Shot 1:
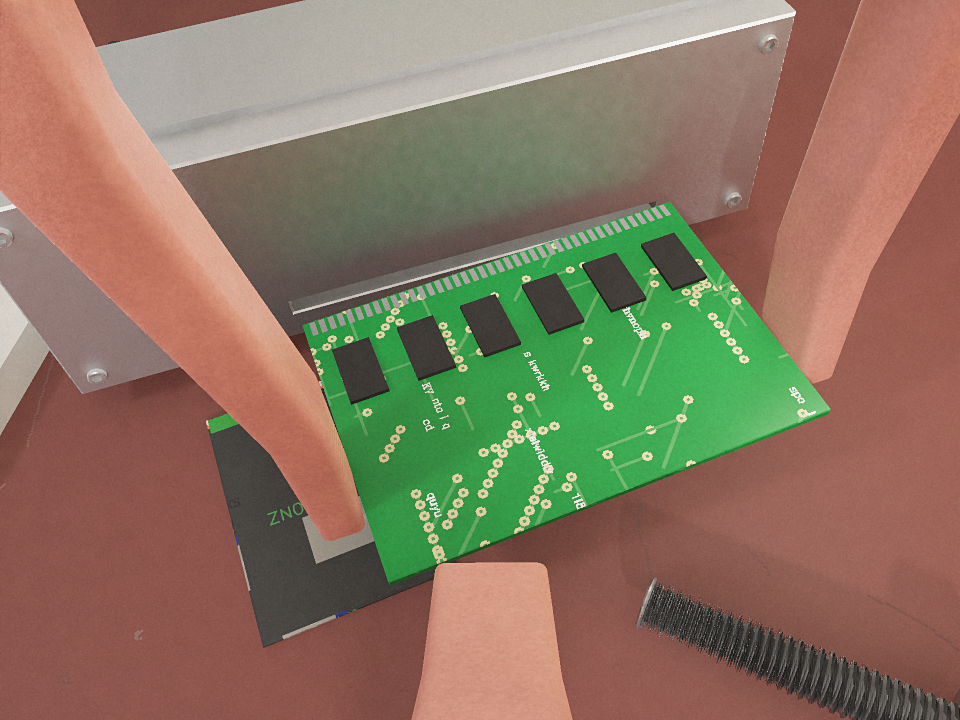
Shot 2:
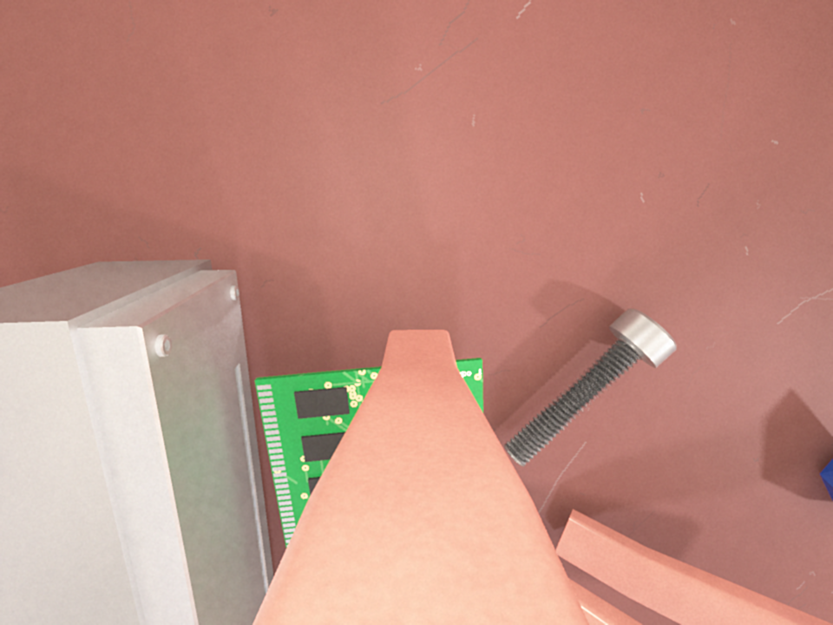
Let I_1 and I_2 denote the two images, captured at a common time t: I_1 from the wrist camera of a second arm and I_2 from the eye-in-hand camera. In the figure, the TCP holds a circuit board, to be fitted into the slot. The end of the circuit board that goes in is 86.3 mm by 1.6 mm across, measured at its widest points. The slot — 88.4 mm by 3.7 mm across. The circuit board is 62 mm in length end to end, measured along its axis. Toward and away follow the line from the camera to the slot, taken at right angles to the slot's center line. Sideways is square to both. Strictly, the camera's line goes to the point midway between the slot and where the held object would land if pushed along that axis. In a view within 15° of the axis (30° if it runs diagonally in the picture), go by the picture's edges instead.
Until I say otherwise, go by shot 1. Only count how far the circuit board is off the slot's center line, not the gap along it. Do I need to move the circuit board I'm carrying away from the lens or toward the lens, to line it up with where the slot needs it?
I need to move it away from the lens.

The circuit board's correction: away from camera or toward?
Away from the camera.

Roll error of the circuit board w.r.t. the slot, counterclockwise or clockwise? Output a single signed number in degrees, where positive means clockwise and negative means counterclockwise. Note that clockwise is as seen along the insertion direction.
-1

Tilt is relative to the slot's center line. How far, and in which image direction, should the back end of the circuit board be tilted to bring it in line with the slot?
3° to the left

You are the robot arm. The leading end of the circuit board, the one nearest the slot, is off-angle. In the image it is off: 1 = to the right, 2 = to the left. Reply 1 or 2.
2

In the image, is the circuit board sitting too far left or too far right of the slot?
Right

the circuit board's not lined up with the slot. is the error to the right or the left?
to the right
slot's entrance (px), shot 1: [479, 256]
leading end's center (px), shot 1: [492, 263]
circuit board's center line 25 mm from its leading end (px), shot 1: [537, 345]
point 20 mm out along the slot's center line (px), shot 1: [507, 318]
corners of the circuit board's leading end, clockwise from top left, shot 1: [311, 321], [661, 204], [660, 209], [313, 326]
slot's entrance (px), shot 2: [254, 498]
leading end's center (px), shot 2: [279, 509]
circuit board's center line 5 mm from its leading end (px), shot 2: [296, 508]
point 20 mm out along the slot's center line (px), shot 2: [319, 494]
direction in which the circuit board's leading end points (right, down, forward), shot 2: [-0.99, 0.08, -0.06]
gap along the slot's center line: 9.0 mm
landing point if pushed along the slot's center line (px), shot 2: [248, 511]
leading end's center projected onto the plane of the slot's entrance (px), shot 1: [480, 236]
